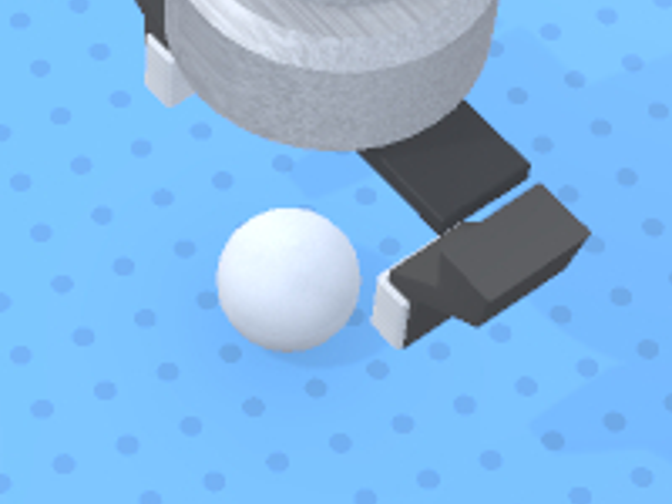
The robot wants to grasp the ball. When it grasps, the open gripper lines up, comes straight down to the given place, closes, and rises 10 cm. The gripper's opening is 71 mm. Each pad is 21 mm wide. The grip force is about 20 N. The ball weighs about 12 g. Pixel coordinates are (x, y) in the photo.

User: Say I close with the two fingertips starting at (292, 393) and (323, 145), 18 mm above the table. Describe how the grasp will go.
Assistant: It's held firmly, and lifts cleanly.
